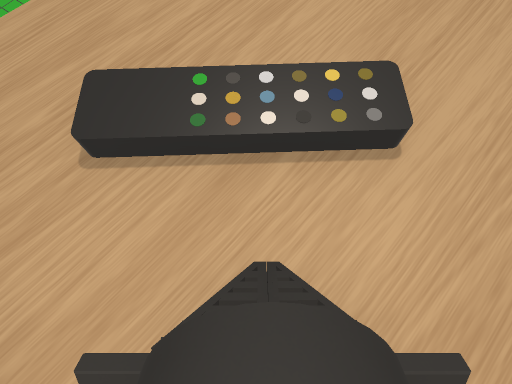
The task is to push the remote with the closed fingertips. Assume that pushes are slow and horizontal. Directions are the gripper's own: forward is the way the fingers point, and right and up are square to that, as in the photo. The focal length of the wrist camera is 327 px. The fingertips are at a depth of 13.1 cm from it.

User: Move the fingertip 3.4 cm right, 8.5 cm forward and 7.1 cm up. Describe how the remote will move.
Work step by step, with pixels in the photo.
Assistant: The push goes from (266, 265) to (326, 58).
In the photo, it goes mostly up.
The center of mass is at (242, 108).
The push's line passes right of the center of mass.
Pushing up, right of the center of mass, turns it counterclockwise.
Answer: It slides, and turns counterclockwise by about 35° (seen from above).

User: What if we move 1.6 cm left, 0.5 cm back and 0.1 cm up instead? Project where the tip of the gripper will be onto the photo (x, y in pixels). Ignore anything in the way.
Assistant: (224, 272)
